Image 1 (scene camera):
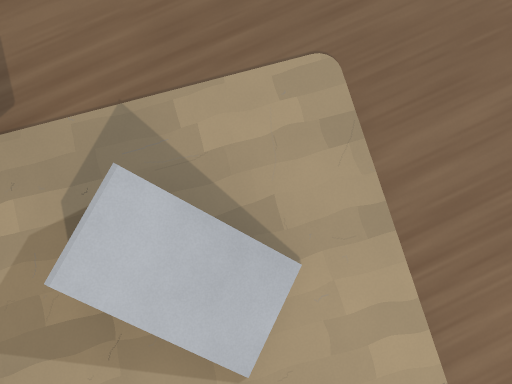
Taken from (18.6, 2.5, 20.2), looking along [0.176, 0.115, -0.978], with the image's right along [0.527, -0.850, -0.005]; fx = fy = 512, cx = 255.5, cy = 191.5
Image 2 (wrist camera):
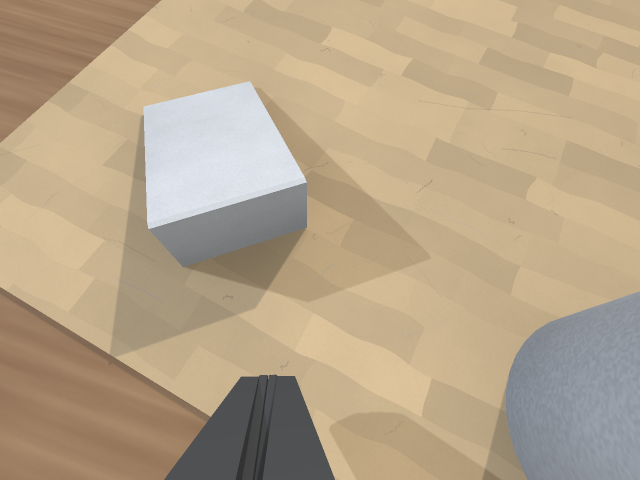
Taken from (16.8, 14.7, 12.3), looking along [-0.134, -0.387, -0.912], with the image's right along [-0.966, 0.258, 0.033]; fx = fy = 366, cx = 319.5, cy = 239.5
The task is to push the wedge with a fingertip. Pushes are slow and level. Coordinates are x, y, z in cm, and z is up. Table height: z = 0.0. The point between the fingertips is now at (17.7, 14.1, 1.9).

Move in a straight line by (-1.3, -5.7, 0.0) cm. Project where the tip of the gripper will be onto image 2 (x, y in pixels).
(271, 195)

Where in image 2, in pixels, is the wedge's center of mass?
(221, 170)

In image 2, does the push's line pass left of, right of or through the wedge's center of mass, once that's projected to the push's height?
Right of it

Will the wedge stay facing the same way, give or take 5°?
No

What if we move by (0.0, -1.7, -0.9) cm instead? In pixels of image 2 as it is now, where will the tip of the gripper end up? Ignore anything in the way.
(260, 329)

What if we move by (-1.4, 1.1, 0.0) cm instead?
(331, 414)
